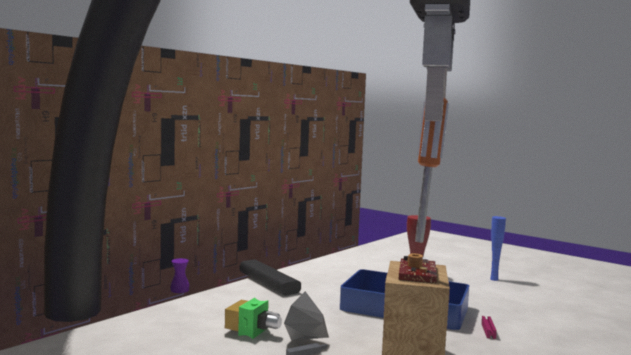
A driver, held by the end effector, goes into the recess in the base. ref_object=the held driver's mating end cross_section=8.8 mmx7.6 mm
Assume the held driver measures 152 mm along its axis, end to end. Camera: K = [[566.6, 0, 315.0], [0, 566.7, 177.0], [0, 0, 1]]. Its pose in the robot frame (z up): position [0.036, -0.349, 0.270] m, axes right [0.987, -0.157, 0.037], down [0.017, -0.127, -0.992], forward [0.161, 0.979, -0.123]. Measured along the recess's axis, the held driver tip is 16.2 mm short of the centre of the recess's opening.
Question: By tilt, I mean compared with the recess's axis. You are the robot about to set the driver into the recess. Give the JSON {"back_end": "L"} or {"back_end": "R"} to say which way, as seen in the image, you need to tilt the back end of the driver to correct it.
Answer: {"back_end": "L"}

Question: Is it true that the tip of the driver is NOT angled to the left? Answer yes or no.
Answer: no

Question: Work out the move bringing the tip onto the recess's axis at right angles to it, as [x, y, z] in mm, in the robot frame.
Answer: [-1.2, 4.9, 0.0]

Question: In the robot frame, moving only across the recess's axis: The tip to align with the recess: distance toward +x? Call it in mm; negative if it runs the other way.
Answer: -1.2

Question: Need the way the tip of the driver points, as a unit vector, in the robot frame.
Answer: [-0.06, 0.02, -1.00]

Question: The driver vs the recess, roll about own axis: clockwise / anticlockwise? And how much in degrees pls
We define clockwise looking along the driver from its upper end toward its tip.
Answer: Can't tell exactly from this view: somewhere between 41° clockwise and 14° anticlockwise. I'd look again from closer, or from another side.

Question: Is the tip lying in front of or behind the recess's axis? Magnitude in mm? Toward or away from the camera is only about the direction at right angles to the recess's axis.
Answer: Unclear from this view: probably between 9.0 mm in front and 10.0 mm behind. I'd look again from closer, or from another side.

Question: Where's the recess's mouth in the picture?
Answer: (415, 255)

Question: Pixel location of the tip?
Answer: (419, 241)

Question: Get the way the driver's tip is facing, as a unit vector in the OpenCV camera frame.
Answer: [-0.10, 0.99, 0.13]

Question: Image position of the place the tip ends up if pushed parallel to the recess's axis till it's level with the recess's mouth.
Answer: (418, 256)
